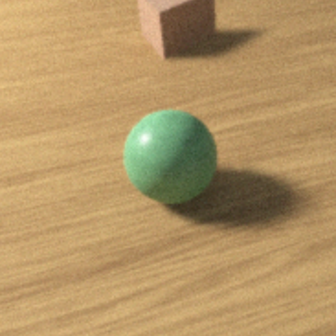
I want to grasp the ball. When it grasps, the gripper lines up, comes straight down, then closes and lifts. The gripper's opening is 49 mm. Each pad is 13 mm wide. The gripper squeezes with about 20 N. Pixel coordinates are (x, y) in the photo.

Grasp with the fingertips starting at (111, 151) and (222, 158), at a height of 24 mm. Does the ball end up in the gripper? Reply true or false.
true
